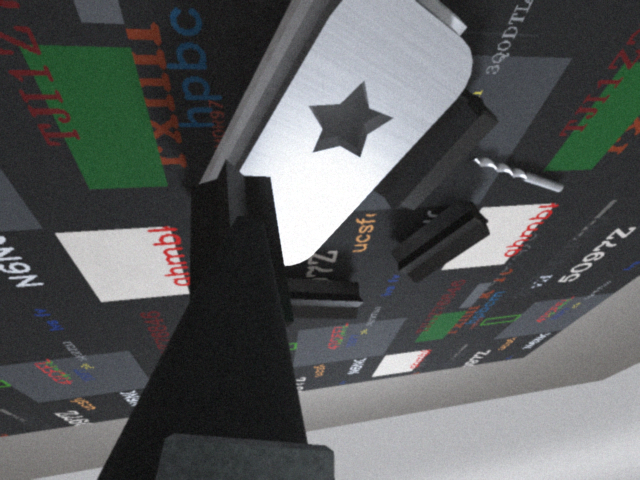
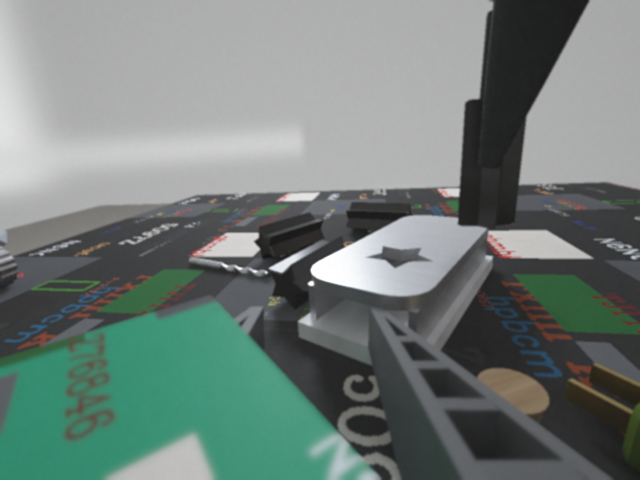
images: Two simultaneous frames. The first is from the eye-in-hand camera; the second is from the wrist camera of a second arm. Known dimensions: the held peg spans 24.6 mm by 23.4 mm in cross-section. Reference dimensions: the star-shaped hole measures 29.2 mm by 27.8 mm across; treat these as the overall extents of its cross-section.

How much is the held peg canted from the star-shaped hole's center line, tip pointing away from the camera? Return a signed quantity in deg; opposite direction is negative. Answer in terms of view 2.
0
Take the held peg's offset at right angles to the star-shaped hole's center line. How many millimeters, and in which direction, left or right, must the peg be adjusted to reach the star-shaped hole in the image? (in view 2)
34.4 mm, left
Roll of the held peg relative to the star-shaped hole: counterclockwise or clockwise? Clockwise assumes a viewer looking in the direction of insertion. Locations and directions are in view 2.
counterclockwise
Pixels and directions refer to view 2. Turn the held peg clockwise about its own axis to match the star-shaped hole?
yes
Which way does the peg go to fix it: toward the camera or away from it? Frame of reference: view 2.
Toward the camera, 22.3 mm.
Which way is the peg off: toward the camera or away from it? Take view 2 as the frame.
Away from the camera, 22.3 mm.
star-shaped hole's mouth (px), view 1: [347, 125]
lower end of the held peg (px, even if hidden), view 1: [233, 188]
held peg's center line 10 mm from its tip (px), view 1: [235, 211]
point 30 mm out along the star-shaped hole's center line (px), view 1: [372, 190]
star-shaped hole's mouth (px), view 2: [399, 255]
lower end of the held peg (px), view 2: [482, 223]
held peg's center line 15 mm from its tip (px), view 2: [484, 190]
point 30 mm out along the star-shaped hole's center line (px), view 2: [399, 187]
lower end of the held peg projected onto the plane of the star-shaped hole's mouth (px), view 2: [480, 244]
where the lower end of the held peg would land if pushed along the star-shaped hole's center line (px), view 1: [232, 167]
